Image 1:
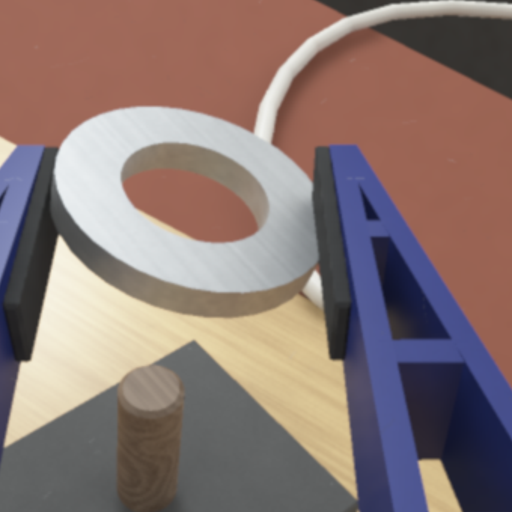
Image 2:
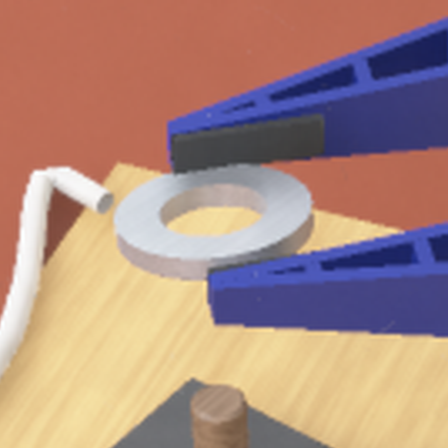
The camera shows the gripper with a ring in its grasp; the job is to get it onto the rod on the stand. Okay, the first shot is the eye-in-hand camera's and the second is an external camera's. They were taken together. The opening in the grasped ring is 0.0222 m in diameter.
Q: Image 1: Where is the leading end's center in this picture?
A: (187, 216)
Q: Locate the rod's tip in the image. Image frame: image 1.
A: (151, 387)
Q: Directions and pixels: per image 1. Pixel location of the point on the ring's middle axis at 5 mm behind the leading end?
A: (196, 190)
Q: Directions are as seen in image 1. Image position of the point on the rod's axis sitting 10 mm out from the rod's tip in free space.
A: (153, 350)
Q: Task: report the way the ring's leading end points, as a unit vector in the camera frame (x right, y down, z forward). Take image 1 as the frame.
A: [-0.29, 0.76, 0.58]
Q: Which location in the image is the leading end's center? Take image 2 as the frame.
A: (215, 232)
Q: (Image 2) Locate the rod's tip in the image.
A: (218, 399)
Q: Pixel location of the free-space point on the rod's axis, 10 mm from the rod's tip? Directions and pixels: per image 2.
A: (215, 365)
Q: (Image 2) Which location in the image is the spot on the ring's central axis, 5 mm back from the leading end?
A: (213, 210)
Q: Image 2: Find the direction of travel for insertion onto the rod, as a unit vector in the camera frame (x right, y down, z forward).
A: [0.01, 0.72, 0.69]
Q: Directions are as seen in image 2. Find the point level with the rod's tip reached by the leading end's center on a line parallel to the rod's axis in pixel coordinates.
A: (225, 384)
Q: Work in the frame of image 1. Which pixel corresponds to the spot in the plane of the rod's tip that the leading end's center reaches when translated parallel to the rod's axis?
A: (174, 399)
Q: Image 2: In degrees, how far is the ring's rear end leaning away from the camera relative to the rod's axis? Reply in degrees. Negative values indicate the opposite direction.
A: 12
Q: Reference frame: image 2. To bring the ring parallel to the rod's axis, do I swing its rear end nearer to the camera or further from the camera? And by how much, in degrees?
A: Nearer, 12°
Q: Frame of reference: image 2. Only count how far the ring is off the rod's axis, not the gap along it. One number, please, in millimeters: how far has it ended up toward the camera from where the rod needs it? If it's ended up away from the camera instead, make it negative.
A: -4.5 mm
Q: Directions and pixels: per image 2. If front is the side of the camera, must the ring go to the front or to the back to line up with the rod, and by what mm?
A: To the front, 4.5 mm.
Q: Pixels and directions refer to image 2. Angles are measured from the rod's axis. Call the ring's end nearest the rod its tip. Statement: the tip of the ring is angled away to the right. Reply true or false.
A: true
